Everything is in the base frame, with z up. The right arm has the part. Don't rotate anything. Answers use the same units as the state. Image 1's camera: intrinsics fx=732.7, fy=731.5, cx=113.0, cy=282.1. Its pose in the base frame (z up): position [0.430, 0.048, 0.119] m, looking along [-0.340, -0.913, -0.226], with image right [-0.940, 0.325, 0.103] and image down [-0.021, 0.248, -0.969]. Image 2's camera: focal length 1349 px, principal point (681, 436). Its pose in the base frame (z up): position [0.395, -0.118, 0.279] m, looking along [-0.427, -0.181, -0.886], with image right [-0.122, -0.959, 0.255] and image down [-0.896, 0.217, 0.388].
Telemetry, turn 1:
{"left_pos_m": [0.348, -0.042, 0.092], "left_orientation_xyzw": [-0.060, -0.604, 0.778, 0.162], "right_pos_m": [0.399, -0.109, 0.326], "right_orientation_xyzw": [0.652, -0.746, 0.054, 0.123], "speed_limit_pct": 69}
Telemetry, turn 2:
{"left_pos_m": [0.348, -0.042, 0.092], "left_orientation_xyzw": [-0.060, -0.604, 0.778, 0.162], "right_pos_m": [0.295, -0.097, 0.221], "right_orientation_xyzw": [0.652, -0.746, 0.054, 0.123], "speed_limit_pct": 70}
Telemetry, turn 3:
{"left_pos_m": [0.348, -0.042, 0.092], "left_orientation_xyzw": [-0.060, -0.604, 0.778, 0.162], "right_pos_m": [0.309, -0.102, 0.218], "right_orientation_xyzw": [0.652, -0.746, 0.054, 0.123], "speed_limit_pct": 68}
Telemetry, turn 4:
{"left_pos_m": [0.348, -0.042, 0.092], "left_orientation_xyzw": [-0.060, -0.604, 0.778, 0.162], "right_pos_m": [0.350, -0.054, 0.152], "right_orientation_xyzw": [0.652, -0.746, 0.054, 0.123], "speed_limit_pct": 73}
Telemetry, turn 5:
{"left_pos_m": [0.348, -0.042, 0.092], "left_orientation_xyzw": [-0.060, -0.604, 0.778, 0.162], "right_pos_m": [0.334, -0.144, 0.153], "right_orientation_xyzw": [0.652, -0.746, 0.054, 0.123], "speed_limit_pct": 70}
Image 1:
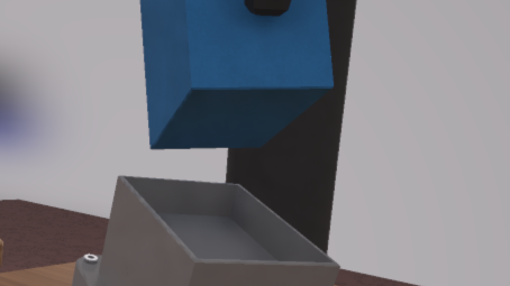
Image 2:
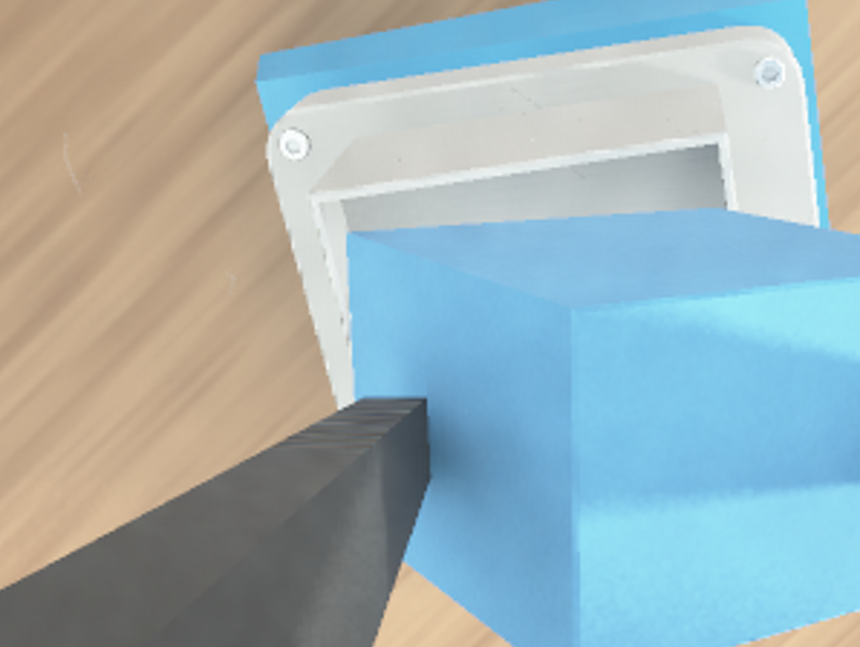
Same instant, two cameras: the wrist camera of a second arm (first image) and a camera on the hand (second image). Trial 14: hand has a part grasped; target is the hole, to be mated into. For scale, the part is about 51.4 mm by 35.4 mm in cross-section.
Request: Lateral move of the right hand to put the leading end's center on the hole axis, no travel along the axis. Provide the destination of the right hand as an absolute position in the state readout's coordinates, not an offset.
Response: [0.331, -0.141, 0.152]
